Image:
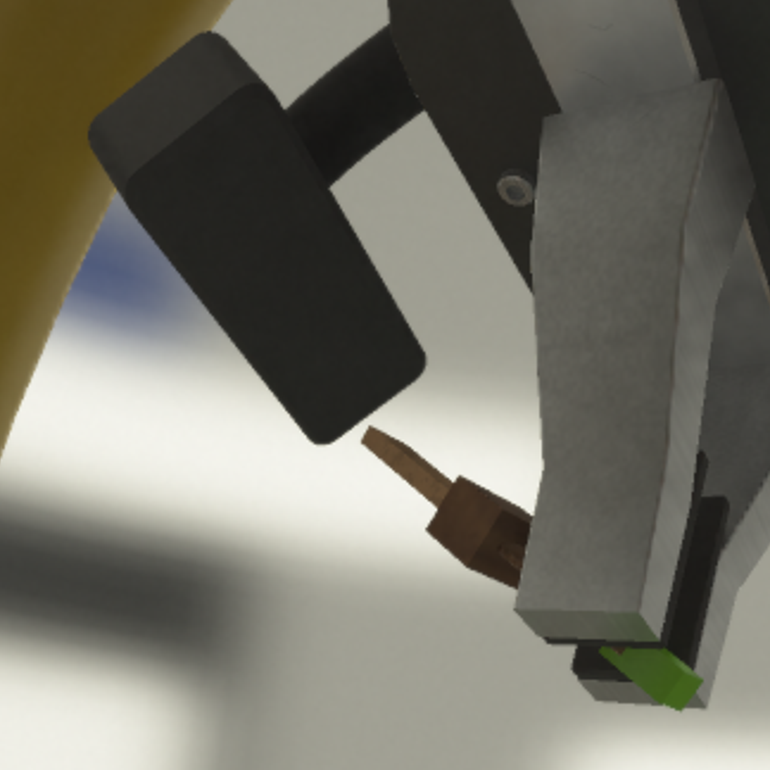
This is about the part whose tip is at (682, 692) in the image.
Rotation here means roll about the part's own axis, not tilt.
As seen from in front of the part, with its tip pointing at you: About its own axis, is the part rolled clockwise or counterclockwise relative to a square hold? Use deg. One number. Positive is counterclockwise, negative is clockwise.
16
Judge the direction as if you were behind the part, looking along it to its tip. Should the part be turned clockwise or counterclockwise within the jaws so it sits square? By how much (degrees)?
Counterclockwise, 16°
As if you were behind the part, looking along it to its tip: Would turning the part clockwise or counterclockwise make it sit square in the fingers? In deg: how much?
Counterclockwise, 16°
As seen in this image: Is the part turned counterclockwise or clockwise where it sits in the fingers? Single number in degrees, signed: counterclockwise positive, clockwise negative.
16
